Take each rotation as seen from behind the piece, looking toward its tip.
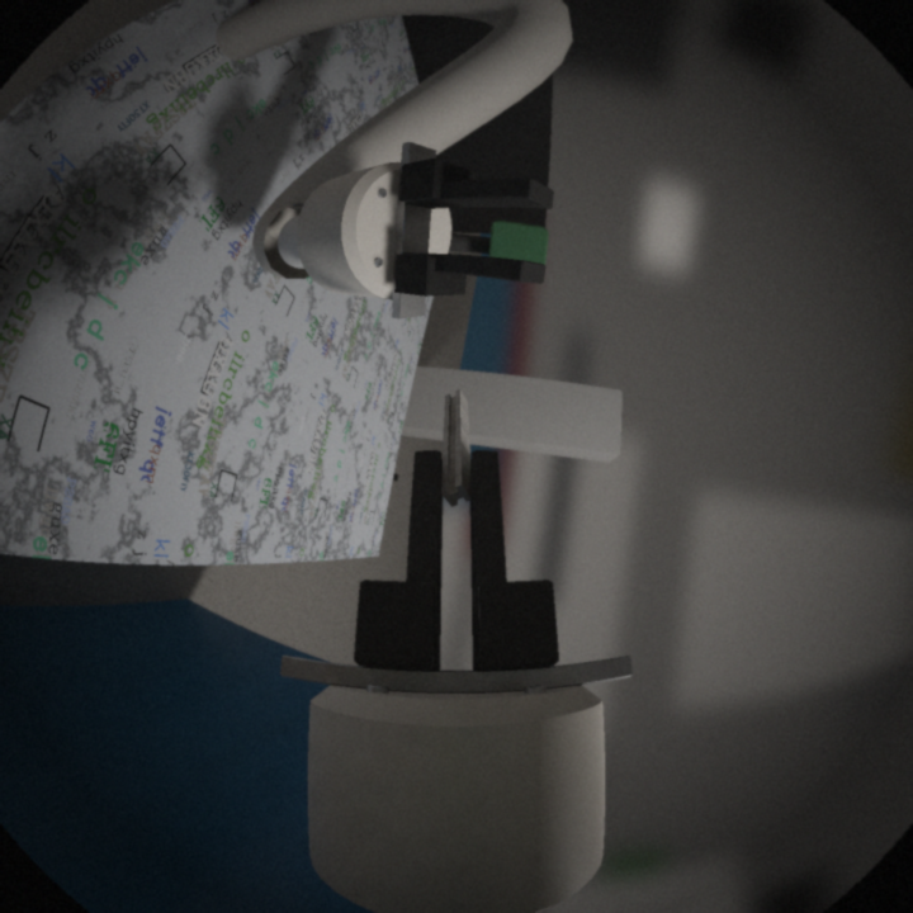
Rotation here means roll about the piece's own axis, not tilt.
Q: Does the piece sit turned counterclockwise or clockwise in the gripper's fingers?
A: Counterclockwise
